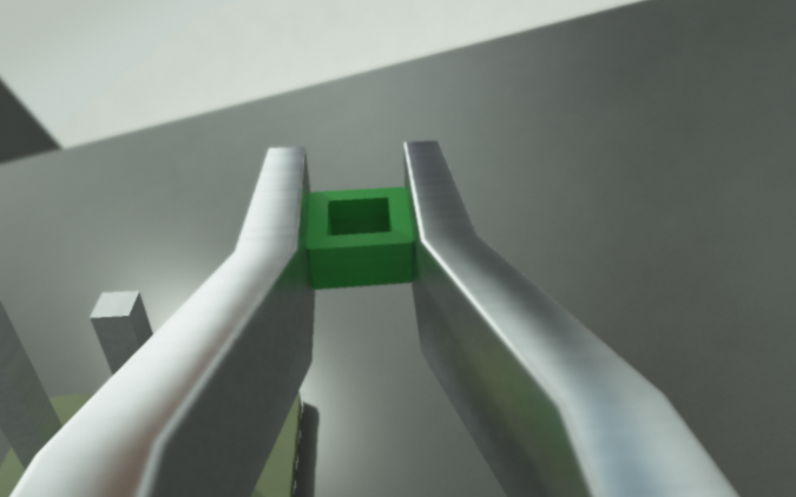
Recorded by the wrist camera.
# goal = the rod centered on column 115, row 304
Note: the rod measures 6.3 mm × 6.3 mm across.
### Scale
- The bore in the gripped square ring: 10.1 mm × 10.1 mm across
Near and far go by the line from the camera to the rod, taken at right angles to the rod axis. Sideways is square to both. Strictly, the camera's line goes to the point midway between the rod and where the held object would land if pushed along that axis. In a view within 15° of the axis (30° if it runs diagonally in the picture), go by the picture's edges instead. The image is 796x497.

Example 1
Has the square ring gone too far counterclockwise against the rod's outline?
Yes
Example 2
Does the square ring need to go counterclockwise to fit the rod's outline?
No
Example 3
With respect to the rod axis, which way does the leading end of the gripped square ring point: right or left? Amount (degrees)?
0°
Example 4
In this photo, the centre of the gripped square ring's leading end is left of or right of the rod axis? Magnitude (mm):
right, 40.9 mm
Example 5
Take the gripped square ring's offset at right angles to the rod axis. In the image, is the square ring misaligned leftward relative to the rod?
No
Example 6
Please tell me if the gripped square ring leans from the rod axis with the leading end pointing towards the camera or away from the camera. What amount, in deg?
0°
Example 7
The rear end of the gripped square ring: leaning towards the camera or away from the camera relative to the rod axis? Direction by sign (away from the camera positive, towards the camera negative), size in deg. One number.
0
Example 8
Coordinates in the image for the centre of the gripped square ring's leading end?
[361, 256]
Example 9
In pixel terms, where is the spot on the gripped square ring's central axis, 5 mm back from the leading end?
[360, 232]
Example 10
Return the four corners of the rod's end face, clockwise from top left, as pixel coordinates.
[102, 292], [139, 290], [128, 315], [89, 317]
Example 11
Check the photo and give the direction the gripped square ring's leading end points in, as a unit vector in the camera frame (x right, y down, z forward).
[-0.01, 0.83, 0.56]
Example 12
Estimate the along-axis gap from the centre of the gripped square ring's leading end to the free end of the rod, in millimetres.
7.6 mm
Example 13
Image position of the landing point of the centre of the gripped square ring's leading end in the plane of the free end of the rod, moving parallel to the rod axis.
[364, 290]
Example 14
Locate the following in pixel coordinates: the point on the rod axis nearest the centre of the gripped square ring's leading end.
[102, 269]
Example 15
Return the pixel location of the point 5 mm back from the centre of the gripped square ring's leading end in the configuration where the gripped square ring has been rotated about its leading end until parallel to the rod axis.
[360, 232]
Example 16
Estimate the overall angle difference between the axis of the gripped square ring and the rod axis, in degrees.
0°
